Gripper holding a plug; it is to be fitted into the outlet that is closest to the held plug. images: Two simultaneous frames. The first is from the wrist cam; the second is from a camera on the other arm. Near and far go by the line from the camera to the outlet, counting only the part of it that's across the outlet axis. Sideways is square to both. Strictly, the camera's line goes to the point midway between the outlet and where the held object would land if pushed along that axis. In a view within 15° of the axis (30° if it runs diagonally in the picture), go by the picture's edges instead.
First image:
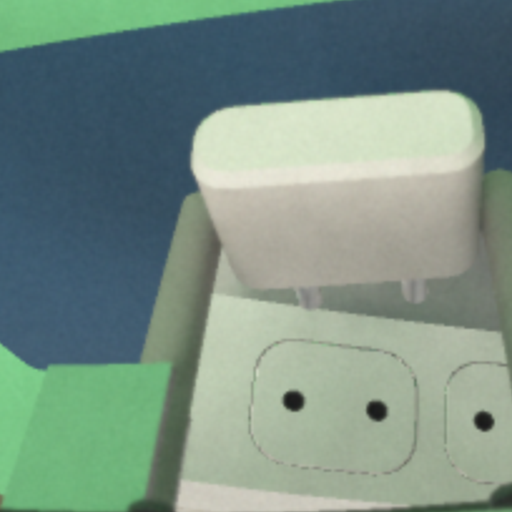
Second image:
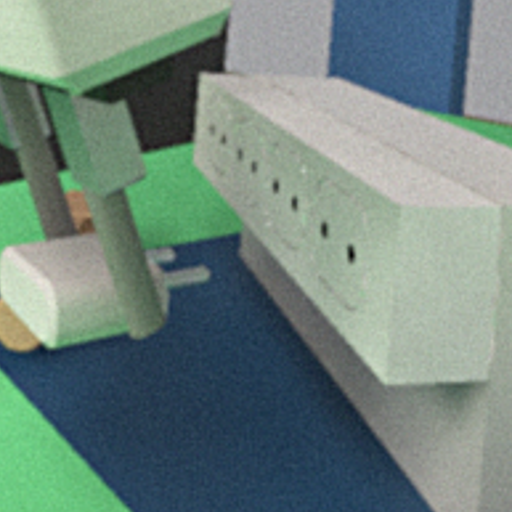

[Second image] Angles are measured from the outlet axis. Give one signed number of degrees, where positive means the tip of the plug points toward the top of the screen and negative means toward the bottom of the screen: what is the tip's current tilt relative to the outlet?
8

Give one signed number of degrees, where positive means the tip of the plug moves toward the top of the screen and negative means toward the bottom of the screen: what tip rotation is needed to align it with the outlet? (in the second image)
-8

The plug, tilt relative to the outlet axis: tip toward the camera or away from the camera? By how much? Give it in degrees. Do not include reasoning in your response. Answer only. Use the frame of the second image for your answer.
away, 15°

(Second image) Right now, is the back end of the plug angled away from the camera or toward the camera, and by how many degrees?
Toward the camera, 15 degrees

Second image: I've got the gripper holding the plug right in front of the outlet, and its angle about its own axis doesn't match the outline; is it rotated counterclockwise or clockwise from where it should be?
It's rotated 5° counterclockwise from where it should be.

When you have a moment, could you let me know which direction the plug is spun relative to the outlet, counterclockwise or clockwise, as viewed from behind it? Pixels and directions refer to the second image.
Counterclockwise

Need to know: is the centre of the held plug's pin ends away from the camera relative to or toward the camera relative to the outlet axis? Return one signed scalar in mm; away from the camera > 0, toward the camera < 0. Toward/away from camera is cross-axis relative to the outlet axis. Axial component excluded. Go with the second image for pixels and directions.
-1.2

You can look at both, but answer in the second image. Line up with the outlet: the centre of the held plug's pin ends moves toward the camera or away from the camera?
away
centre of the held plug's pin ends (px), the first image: (363,298)
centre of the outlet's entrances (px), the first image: (335,405)
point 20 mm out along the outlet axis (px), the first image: (352,375)
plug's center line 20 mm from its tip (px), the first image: (352,238)
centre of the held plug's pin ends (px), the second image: (188,264)
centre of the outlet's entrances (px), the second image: (337,241)
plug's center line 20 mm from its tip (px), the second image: (121,276)
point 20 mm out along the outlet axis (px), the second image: (272,241)
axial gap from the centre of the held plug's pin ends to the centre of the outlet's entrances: 45.0 mm
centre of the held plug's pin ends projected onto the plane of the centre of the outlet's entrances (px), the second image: (340,263)
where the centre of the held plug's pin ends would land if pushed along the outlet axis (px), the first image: (322,382)
